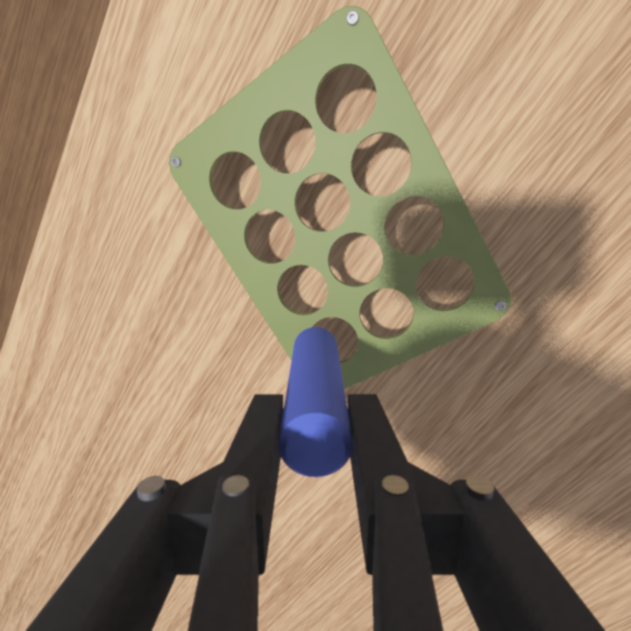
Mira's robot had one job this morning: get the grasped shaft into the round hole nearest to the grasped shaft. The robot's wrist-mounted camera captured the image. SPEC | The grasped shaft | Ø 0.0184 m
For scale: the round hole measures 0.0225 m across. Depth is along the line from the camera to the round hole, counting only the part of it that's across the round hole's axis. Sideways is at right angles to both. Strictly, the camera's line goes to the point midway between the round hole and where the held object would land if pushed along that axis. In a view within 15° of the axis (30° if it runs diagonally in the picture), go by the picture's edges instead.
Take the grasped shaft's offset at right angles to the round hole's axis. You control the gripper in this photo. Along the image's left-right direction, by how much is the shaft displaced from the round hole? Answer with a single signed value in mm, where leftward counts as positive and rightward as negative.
+6 mm
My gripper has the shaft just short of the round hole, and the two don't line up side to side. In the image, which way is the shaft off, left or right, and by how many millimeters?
Left, 6 mm
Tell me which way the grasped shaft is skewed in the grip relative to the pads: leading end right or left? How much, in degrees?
0°
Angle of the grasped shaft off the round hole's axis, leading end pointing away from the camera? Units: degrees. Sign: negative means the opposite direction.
6
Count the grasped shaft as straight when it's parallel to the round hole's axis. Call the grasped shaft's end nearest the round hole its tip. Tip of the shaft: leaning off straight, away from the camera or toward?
Away
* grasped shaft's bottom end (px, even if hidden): (315,346)
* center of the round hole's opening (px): (333,340)
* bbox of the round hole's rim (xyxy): [308, 317, 358, 364]
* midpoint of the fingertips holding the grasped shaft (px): (315,415)
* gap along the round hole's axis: 9 mm
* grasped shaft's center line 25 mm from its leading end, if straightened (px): (302,372)
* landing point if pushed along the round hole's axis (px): (319,338)
